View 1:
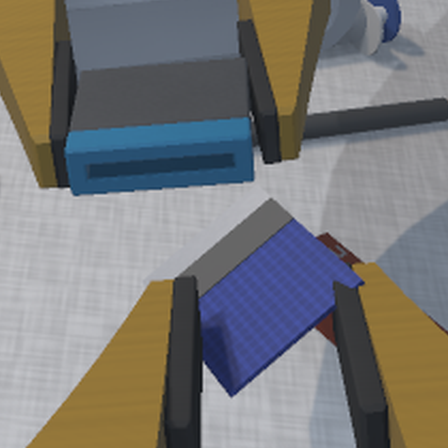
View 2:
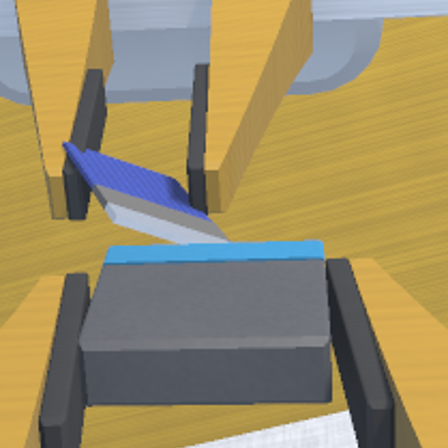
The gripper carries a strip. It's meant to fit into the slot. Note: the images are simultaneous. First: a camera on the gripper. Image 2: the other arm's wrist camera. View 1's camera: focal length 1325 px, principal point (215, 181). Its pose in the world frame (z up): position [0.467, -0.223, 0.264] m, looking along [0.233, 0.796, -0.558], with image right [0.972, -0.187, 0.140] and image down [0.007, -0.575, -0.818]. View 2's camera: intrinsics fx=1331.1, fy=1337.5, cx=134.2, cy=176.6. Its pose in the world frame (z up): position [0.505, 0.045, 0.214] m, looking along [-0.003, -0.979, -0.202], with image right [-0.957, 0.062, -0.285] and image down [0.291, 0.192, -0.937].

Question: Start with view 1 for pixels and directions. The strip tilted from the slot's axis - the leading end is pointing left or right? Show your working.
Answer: Leading end at (201, 235)
20 mm back along its center line: (273, 312)
If it were straight, that would be at (200, 339)
The difference has a component of 71.5 px right
At about 9.88 px/mm, that's 71.5 / 9.88 = 7.2 mm
Its rear end leans asin(7.2 / 20) = 21° that way, so its leading end points left
So: left
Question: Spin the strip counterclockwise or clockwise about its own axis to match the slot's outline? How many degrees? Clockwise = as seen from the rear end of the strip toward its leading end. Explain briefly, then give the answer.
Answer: Across its leading end, its midline runs from (143, 284) to (259, 186)
Matched to the slot, that would run from (130, 255) to (270, 216)
So it's rolled about 28° counterclockwise
So: clockwise, 28 degrees
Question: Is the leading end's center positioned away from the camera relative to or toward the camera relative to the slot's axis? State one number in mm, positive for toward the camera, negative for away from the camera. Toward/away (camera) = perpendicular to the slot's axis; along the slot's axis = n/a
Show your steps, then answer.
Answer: View 1: leading end at (201, 235), slot at (160, 167)
View 2: leading end at (179, 239), slot at (216, 270)
Let g be the gap along the axis, d the offset away from view 1's camera, and s the offset to the right in view 1
s ≈ 5.2 mm
In view 1 it looks 7.4 mm out along the axis: 0.48 g + 0.88 d - 0.03 s = 7.4
In view 2 it looks 3.1 mm out along the axis: 0.39 g - 0.88 d - 0.27 s = 3.1
Solving: g = 13.9 mm, d = 1.0 mm
So: -1.0
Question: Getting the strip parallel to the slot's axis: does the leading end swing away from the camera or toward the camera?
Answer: toward
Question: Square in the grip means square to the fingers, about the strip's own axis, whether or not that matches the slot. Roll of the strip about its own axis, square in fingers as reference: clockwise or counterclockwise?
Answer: counterclockwise
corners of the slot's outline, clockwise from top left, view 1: (85, 166), (233, 154), (234, 168), (87, 180)
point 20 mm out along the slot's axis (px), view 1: (154, 255)
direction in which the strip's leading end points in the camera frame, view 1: [-0.37, -0.36, 0.86]
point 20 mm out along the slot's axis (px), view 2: (223, 206)
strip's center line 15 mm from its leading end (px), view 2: (142, 192)
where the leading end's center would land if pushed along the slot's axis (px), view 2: (170, 287)
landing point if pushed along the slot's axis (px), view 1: (202, 176)
